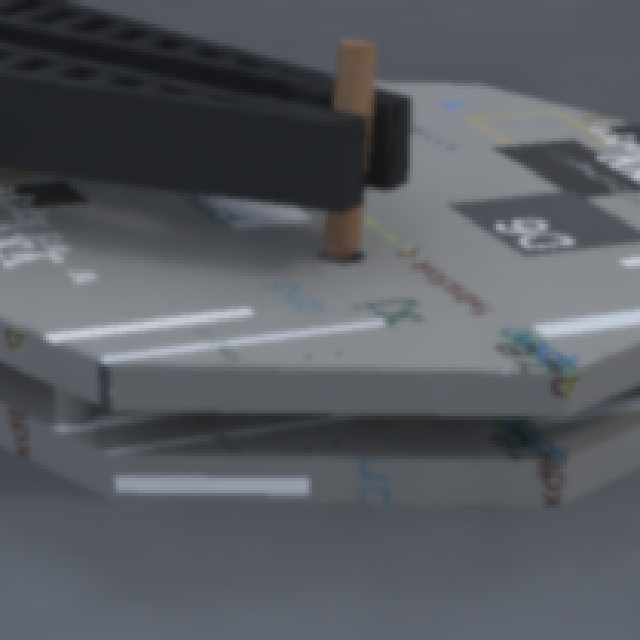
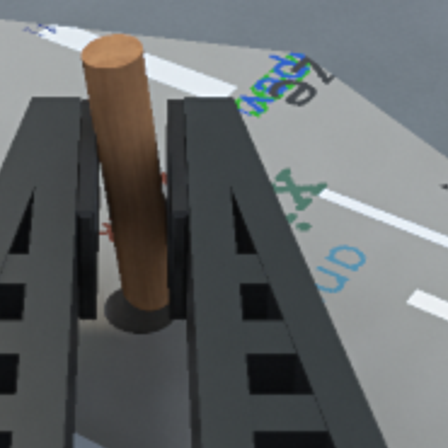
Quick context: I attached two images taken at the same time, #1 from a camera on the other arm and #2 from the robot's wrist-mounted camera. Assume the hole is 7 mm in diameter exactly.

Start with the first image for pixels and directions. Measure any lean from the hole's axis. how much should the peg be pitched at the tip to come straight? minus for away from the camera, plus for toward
-6°
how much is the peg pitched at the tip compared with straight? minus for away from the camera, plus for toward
+6°
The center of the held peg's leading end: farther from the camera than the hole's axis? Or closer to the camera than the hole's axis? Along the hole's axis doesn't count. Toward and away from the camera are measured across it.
Closer
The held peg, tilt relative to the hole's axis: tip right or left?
Left
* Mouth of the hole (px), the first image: [341, 256]
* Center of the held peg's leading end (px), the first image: [340, 257]
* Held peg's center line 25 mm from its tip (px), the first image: [355, 69]
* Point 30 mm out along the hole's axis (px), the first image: [346, 32]
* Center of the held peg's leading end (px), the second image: [152, 303]
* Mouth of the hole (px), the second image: [140, 308]
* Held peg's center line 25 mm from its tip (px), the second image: [117, 83]
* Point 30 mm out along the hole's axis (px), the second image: [141, 35]
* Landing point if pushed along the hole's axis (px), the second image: [152, 304]
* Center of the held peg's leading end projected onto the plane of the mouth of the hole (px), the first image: [340, 259]
